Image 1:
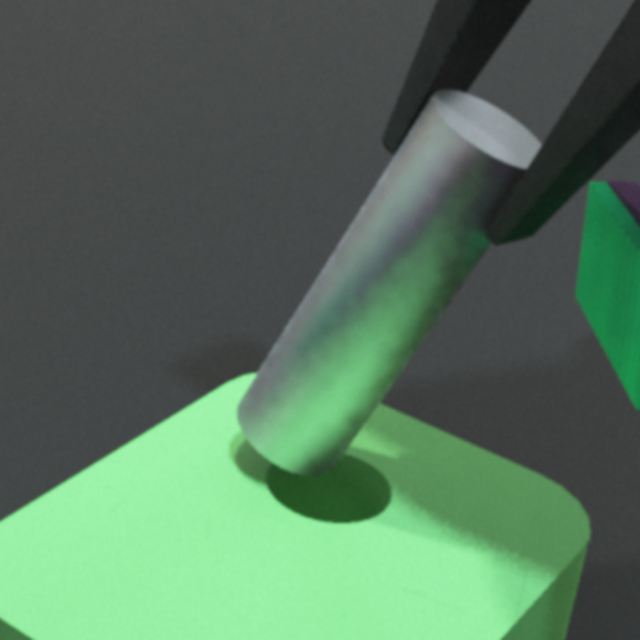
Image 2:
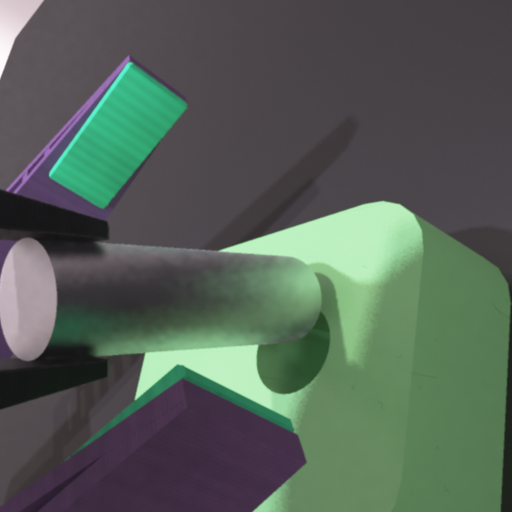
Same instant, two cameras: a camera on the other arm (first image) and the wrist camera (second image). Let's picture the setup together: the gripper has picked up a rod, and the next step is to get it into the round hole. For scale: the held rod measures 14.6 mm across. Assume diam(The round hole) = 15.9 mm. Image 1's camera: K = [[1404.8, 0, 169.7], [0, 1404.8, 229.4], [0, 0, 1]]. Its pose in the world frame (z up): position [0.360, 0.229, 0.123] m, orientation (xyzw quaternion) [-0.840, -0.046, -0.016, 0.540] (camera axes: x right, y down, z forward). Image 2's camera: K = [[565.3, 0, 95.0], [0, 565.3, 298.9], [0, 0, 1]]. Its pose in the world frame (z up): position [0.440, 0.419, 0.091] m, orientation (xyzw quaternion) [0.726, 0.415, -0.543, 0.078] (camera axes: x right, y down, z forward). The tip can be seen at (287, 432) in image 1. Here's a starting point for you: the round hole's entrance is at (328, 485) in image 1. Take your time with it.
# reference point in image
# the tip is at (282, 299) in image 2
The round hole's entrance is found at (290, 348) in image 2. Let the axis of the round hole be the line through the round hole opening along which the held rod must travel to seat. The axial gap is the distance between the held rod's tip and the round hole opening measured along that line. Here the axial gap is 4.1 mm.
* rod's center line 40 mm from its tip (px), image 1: (451, 187)
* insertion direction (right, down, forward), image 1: [-0.08, 0.91, 0.42]
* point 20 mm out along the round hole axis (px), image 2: (197, 308)
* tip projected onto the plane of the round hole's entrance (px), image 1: (284, 459)
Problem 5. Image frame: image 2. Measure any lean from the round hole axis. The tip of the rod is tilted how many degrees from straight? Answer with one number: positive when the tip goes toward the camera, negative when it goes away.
-15°
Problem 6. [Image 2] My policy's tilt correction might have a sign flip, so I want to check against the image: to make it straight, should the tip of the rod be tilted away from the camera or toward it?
The tip should be tilted toward the camera.
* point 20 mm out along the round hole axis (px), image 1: (349, 346)
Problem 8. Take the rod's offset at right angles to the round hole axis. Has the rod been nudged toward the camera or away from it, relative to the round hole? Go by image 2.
Away from it
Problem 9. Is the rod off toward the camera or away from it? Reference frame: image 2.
away
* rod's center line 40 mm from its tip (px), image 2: (84, 299)
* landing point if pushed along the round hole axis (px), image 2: (299, 307)
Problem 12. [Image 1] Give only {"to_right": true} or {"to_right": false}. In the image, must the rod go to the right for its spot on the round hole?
{"to_right": true}
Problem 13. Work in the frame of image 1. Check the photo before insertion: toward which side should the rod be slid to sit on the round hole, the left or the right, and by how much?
The right, 6.0 mm
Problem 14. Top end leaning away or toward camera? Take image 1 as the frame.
toward
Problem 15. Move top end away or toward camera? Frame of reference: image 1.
away
